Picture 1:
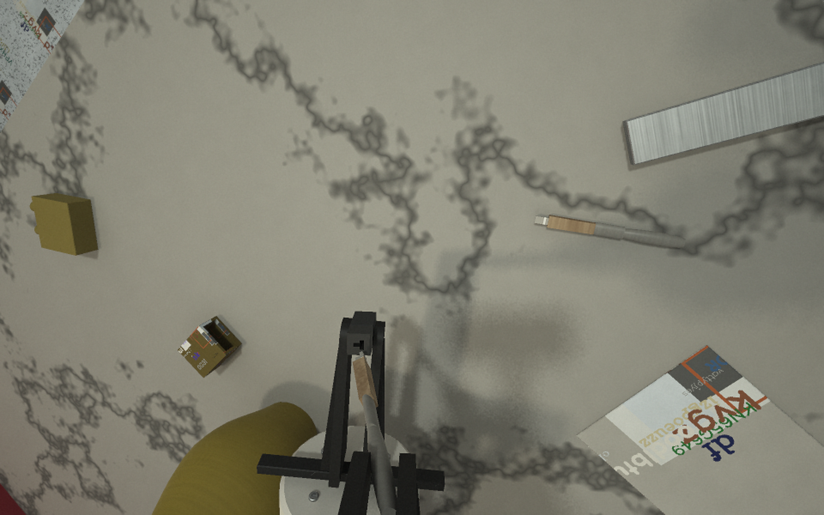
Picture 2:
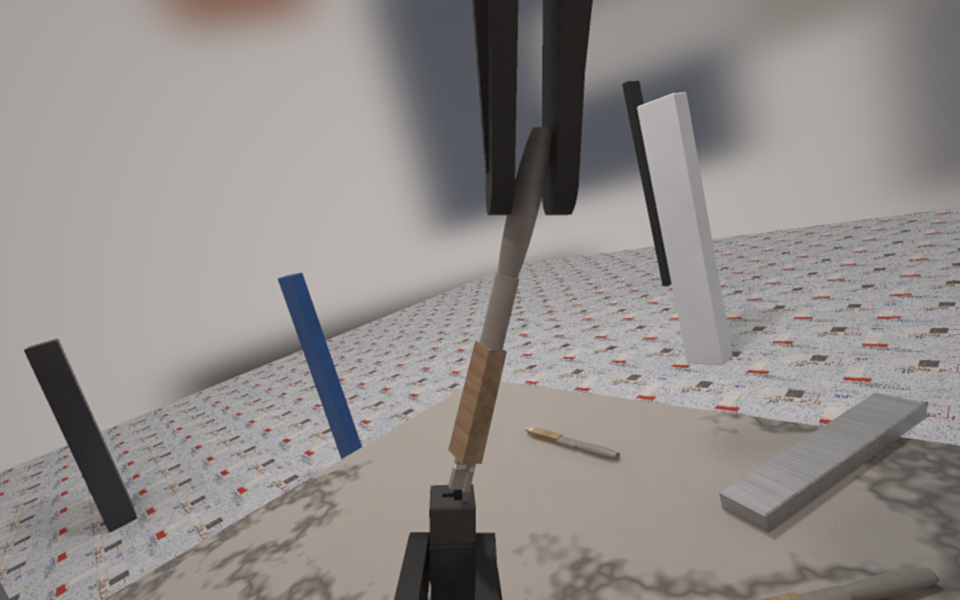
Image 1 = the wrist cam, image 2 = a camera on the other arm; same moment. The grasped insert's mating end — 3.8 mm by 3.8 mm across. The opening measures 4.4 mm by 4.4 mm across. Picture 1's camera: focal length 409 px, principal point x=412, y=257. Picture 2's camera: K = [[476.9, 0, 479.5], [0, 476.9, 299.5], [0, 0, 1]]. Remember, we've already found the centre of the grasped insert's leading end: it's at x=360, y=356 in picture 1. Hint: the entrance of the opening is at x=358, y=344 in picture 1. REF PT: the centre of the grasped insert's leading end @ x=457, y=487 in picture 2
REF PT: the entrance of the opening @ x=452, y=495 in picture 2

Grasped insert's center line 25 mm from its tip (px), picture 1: x=366, y=392
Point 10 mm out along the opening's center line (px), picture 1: x=355, y=357
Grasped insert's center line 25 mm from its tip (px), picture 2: x=484, y=374
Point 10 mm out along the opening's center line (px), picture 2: x=451, y=451
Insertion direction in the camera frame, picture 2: [0.00, 0.99, 0.14]
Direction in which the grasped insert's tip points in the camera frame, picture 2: [-0.22, 0.97, 0.11]
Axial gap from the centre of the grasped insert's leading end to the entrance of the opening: 0.0035 m
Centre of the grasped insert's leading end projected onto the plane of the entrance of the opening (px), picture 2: x=457, y=503
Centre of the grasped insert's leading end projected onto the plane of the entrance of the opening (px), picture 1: x=361, y=352

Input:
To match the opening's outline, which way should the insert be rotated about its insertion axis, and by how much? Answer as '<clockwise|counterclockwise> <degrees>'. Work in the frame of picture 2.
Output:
clockwise 26

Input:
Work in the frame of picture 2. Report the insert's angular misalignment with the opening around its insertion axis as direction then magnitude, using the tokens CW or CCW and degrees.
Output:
CCW 26

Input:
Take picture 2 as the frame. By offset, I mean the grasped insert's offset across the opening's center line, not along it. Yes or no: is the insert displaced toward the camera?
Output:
Yes

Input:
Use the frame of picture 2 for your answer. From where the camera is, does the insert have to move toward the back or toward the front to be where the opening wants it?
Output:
back

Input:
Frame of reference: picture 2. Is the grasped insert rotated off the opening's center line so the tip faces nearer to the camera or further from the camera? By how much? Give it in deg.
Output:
1 degree nearer

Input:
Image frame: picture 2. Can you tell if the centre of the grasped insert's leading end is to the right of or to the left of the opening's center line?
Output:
Right

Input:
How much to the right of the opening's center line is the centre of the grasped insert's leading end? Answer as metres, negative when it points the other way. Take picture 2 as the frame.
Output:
0.0011

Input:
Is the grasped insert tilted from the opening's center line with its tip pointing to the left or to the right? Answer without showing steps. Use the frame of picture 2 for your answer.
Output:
Left

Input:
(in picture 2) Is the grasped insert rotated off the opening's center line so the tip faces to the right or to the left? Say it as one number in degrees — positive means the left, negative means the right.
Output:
13
